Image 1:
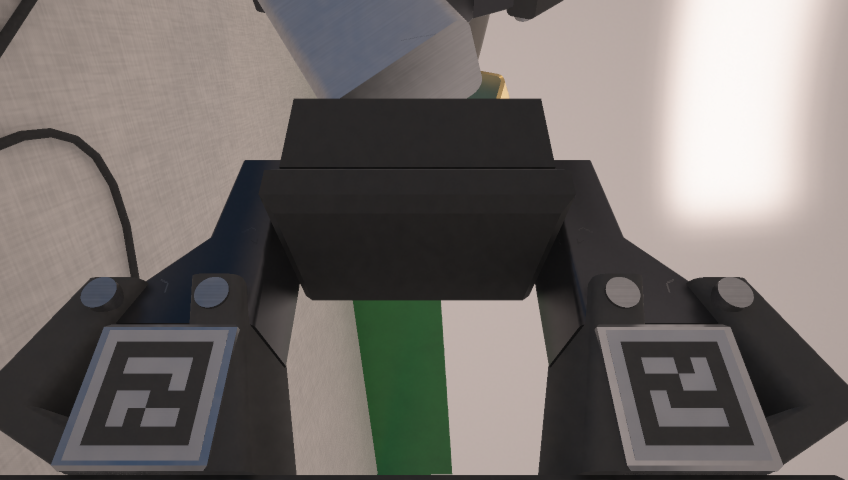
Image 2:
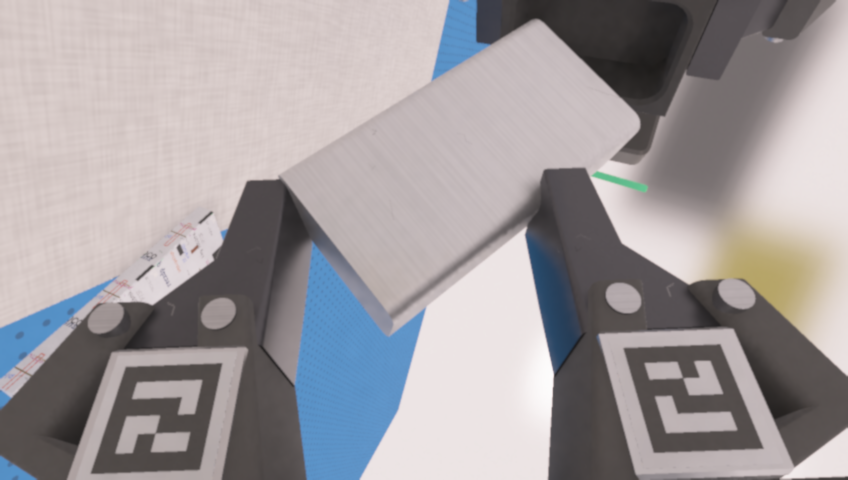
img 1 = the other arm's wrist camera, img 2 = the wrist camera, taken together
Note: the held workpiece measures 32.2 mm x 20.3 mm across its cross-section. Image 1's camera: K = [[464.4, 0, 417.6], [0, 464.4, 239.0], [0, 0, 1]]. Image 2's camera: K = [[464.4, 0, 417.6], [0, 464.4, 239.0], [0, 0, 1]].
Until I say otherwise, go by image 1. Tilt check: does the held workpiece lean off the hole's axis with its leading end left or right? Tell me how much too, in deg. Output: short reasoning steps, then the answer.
Leading end at (410, 97)
30 mm back along its center line: (352, 21)
If it were straight, that would be at (411, 12)
The difference has a component of 59.0 px left
At about 4.19 px/mm, that's 59.0 / 4.19 = 14.1 mm
Its back end leans asin(14.1 / 30) = 28° that way, so its leading end points right
Final answer: right, 28°
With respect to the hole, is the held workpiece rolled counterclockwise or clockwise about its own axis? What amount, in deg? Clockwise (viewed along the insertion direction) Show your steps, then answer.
Across its leading end, its midline runs from (345, 140) to (476, 53)
Matched to the hole, that would run from (338, 123) to (477, 73)
So it's rolled about 19° clockwise
Final answer: clockwise, 19°
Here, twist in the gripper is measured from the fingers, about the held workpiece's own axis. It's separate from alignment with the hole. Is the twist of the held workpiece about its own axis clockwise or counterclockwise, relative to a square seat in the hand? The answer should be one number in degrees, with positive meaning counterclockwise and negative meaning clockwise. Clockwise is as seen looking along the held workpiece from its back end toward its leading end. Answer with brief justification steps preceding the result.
Across its leading end, its midline runs from (345, 140) to (476, 53)
Square in the fingers, that would run from (340, 129) to (477, 66)
So it's rolled about 12° clockwise
Final answer: -12
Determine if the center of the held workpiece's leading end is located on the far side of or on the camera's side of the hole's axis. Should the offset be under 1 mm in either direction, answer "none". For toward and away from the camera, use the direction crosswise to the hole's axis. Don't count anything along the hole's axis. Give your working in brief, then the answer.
Leading end at (410, 97), hole at (417, 157)
Gap along the axis ≈ 13.6 mm
Pushed straight in, it lands at (410, 145)
Its miss has a component of 11.7 px towards the camera
Scale that way ≈ 3.61 px/mm
Offset = 11.7 / 3.61 = 3.2 mm
Final answer: camera's side
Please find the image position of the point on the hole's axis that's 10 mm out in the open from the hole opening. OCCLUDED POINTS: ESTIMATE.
(417, 121)
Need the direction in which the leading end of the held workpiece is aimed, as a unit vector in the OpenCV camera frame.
[0.47, 0.74, -0.47]
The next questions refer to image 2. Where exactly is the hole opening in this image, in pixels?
(588, 49)
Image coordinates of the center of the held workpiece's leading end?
(566, 97)
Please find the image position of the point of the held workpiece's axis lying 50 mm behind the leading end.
(386, 224)
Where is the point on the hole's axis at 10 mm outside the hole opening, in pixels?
(579, 76)
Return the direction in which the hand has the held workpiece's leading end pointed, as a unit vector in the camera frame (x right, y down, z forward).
[0.77, -0.57, 0.30]
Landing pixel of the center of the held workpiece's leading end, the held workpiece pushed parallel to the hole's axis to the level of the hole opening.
(579, 60)
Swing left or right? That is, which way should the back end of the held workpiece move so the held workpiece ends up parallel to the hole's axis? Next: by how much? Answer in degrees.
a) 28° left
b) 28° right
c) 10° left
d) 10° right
b
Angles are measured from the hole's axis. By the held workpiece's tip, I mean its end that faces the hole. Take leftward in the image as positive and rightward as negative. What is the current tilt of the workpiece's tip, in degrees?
-28°
